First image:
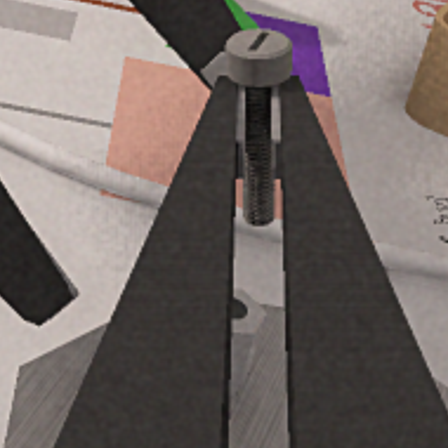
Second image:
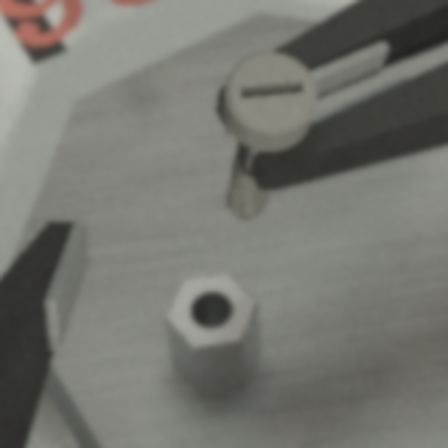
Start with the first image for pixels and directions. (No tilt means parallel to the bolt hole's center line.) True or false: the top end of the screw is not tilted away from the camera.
True

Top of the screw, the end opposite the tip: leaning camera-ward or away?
Camera-ward

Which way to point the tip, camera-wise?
Toward the camera.

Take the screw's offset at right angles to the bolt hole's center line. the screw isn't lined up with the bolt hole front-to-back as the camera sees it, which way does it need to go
back, away from the camera

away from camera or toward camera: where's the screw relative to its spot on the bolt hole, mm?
toward camera, 5.8 mm

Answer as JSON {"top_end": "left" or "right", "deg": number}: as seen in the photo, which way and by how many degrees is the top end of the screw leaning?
{"top_end": "left", "deg": 13}

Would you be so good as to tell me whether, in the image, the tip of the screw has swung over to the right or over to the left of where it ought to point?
It has swung 13° over to the right.

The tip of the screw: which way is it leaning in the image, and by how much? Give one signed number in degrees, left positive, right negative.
-13°
